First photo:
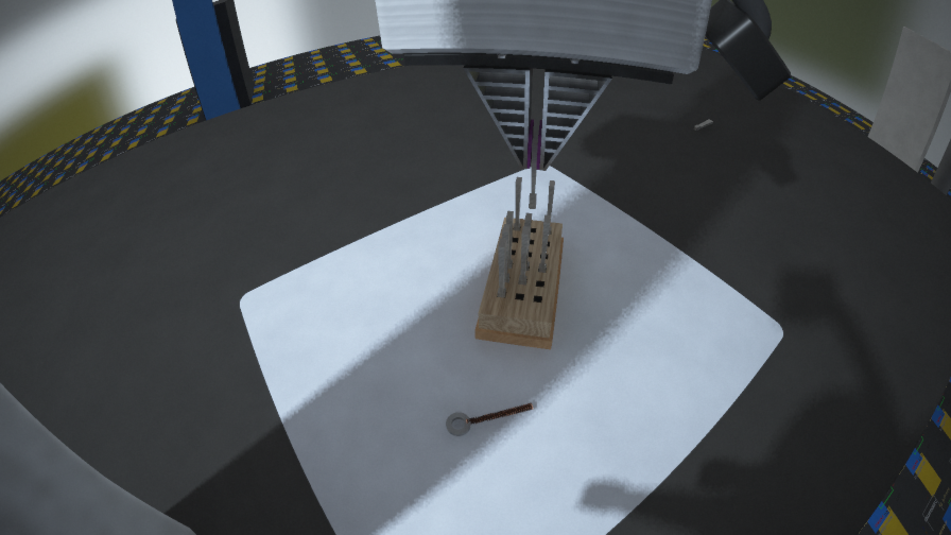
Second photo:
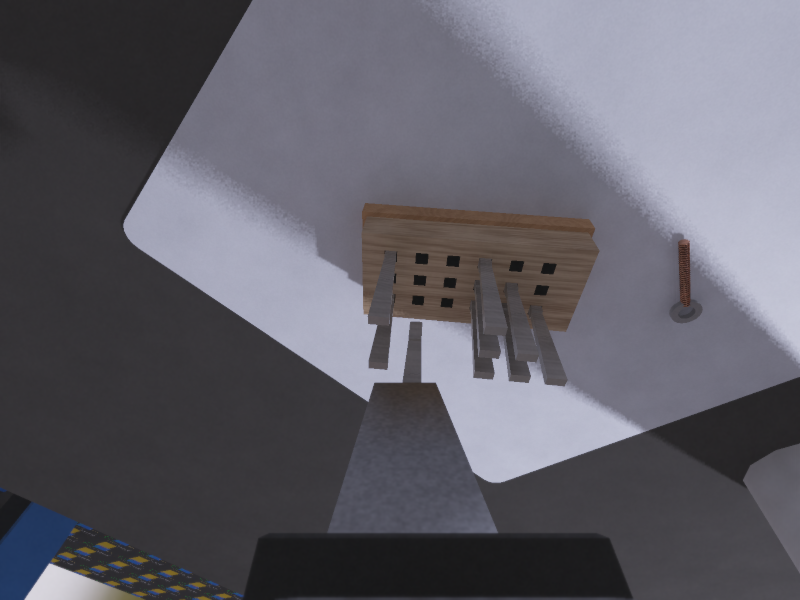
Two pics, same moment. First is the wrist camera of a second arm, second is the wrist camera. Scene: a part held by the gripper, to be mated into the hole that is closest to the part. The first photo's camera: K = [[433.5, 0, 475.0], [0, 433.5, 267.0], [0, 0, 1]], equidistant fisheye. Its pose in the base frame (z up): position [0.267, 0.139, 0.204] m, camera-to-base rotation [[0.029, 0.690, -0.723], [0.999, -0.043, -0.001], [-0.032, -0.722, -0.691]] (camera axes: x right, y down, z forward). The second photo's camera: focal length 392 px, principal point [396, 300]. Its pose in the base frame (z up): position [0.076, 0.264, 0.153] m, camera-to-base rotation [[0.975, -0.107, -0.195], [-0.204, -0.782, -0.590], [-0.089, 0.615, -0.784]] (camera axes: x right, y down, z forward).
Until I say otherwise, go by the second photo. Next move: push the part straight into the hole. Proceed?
No. Roll the part 2° clockwise, as seen from its back end. Then push it straight in.
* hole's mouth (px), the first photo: [530, 241]
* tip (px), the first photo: [532, 207]
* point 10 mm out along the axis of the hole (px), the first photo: [531, 229]
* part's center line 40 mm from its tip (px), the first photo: [534, 149]
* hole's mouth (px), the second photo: [419, 280]
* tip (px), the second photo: [416, 325]
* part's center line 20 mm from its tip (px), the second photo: [413, 368]
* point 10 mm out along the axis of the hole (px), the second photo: [418, 295]
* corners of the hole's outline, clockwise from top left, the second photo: [414, 274], [426, 275], [425, 285], [413, 284]
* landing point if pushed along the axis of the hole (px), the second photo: [419, 280]
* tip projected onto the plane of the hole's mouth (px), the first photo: [530, 241]
